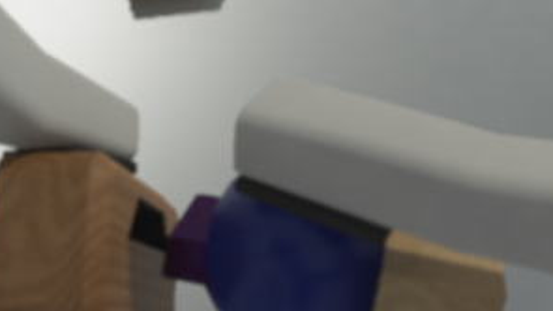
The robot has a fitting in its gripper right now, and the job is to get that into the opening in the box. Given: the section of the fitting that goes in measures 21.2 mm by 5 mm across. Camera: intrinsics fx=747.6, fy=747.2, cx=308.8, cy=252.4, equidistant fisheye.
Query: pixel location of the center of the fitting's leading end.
(182, 227)

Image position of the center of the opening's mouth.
(151, 226)

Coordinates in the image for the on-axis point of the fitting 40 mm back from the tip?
(446, 276)

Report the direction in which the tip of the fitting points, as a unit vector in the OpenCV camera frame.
[-0.98, -0.18, 0.07]

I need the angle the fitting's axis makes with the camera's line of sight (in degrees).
76°

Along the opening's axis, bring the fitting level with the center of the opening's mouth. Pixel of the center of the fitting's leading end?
(151, 227)

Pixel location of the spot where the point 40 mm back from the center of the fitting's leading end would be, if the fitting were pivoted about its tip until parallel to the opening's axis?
(450, 230)

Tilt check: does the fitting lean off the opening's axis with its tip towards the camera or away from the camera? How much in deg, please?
away, 1°

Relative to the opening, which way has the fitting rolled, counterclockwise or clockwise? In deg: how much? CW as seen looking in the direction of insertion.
counterclockwise, 35°

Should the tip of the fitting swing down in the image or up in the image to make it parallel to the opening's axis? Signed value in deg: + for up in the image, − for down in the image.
-10

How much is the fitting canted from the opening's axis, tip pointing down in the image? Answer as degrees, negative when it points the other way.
-10
